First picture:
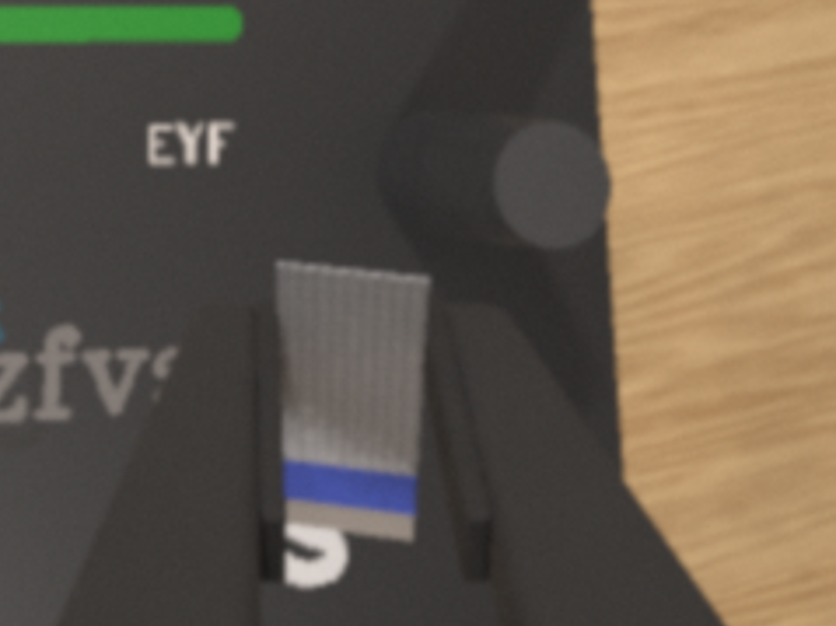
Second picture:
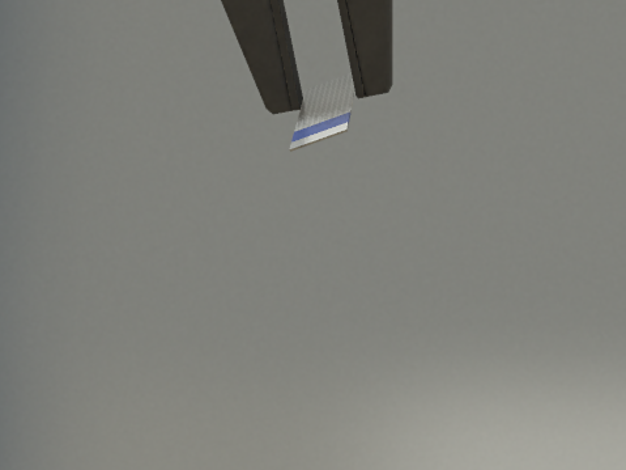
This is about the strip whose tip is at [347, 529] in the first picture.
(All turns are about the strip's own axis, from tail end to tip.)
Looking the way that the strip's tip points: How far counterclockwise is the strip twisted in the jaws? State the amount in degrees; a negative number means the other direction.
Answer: -8.9
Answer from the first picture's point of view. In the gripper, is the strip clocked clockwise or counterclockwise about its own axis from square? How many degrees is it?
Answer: 8.9° clockwise
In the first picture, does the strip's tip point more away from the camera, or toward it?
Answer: away
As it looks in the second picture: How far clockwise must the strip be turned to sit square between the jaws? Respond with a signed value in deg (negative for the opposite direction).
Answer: 8.9
